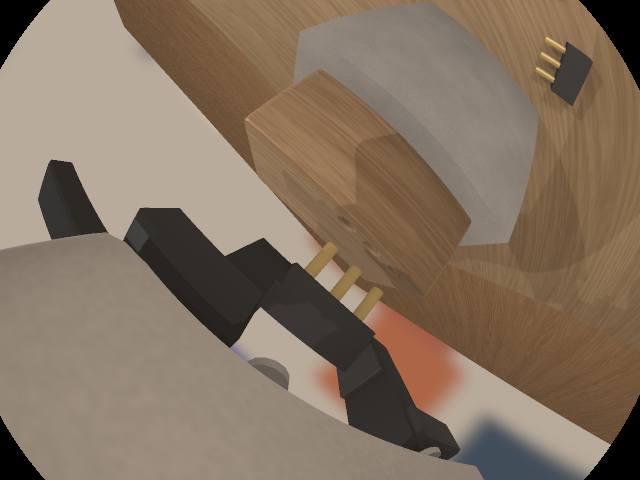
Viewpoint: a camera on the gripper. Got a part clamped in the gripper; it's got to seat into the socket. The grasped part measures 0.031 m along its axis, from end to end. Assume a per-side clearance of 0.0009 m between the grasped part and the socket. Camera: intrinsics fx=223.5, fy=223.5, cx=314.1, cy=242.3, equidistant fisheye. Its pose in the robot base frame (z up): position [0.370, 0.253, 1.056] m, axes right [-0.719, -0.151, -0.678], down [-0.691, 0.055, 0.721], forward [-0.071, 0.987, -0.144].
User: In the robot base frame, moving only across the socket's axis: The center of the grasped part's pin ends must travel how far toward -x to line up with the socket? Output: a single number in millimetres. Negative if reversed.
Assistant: -2.3
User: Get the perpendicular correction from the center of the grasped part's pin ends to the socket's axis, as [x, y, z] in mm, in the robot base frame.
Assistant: [2.3, -5.2, 0.0]
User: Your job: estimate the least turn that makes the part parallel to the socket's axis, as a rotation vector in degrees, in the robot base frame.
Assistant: [-8, 1, 0]
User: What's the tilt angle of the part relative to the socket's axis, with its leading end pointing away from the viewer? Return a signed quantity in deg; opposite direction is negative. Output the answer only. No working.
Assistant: 8
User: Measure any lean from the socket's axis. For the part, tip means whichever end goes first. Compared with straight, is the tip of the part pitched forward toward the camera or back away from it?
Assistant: The tip is pitched back away from the camera.
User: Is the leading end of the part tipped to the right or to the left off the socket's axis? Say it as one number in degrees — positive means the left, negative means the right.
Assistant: 3
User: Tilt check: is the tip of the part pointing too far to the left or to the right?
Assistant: left
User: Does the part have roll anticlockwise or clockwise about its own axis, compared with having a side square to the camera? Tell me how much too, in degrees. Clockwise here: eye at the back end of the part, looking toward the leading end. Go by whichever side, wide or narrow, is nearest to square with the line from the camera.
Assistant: clockwise, 19°
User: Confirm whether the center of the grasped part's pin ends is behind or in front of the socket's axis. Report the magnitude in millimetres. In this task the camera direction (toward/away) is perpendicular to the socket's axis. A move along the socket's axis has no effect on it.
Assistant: behind, 5.6 mm
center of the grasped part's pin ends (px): [356, 269]
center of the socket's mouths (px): [371, 249]
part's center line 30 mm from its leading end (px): [302, 334]
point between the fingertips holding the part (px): [314, 314]
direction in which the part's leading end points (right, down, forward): [0.64, -0.71, 0.28]
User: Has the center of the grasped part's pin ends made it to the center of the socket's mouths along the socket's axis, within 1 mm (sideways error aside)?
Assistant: no
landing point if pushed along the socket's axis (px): [369, 253]
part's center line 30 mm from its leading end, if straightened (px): [299, 330]
